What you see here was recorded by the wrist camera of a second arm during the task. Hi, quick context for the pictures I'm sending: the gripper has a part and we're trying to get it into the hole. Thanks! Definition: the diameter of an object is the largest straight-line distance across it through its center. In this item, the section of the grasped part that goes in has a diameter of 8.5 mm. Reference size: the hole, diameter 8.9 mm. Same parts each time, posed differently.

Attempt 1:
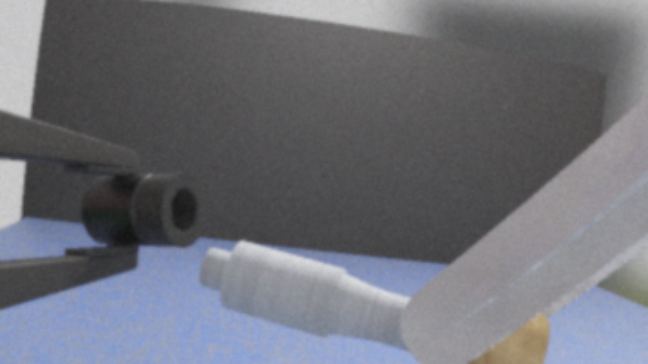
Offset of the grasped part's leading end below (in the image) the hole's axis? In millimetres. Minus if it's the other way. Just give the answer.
+12

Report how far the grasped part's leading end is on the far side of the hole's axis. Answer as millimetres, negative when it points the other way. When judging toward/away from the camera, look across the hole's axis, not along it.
+5

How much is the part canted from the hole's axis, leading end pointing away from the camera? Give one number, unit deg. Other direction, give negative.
-15
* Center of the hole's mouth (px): (184, 210)

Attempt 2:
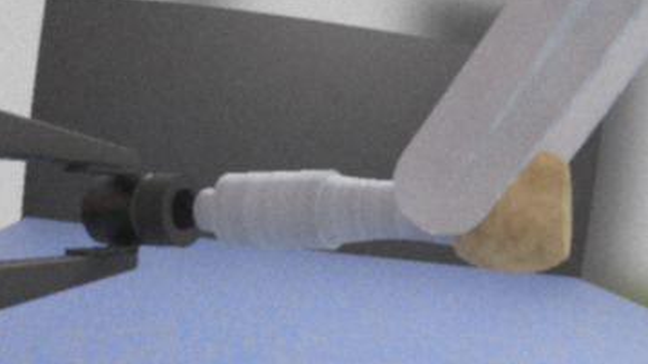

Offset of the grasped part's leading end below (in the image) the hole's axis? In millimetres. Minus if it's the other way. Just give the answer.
0

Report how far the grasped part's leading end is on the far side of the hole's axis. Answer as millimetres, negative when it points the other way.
0

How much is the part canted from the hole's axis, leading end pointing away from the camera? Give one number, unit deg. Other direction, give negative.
0
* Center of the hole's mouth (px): (184, 210)
